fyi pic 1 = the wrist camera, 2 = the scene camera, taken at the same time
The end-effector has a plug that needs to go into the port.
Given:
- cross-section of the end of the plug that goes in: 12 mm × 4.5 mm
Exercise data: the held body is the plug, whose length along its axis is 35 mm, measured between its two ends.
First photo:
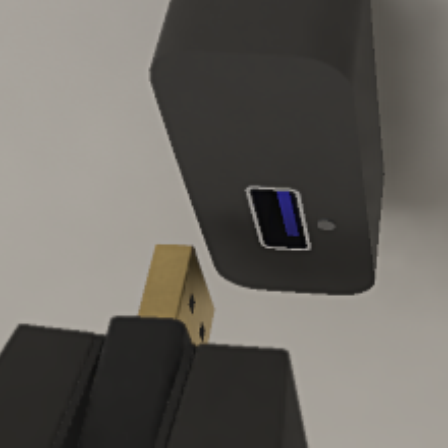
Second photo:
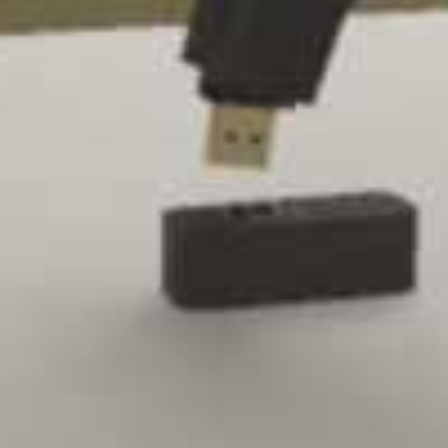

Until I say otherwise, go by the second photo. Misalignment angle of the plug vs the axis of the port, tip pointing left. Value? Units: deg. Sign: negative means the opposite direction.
9.8

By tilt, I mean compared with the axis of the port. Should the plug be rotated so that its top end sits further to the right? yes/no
no

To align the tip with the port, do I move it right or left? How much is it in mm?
right, 5.1 mm

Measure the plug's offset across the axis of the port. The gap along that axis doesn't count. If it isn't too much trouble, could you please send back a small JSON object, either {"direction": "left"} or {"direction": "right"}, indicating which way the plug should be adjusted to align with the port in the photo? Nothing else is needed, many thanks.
{"direction": "right"}

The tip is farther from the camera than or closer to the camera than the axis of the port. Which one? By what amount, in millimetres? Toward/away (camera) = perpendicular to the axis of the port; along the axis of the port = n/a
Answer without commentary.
farther, 9.1 mm

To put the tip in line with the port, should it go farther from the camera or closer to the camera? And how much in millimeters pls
closer, 9.1 mm

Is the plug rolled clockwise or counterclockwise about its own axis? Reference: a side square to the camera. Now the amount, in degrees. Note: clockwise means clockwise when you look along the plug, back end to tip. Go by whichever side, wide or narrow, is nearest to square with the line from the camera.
Can't tell exactly from this view: probably between 6.0° counterclockwise and 40.0° counterclockwise. A closer look or another angle would help.
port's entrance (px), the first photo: (279, 219)
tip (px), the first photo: (186, 277)
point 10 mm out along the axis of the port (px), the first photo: (267, 296)
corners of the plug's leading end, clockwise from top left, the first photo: (155, 242), (194, 243), (215, 309), (178, 307)
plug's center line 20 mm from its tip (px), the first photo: (154, 427)
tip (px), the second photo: (234, 165)
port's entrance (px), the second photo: (261, 212)
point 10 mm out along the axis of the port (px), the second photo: (261, 160)
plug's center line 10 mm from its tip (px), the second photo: (243, 113)
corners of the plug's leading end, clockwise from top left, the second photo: (201, 159), (259, 164), (267, 170), (208, 165)
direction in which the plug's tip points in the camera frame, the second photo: [-0.13, 0.93, 0.35]
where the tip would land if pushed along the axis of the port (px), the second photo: (234, 201)
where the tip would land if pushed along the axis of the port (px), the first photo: (196, 223)
